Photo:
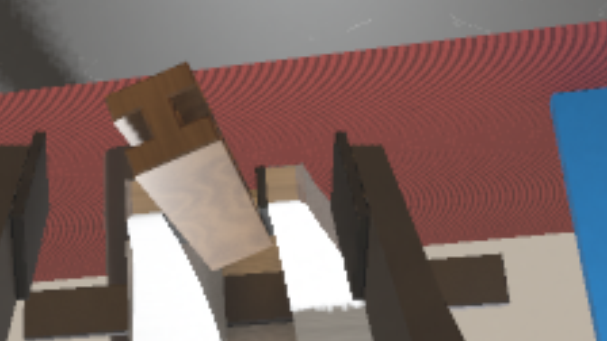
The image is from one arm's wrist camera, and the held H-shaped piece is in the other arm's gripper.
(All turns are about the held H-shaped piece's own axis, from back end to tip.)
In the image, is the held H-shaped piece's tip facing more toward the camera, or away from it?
toward

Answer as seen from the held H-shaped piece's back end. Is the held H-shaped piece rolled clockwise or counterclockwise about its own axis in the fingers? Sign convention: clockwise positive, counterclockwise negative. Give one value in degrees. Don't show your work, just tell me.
18

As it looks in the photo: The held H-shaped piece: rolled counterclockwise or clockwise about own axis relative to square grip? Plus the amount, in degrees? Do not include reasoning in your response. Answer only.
18° counterclockwise
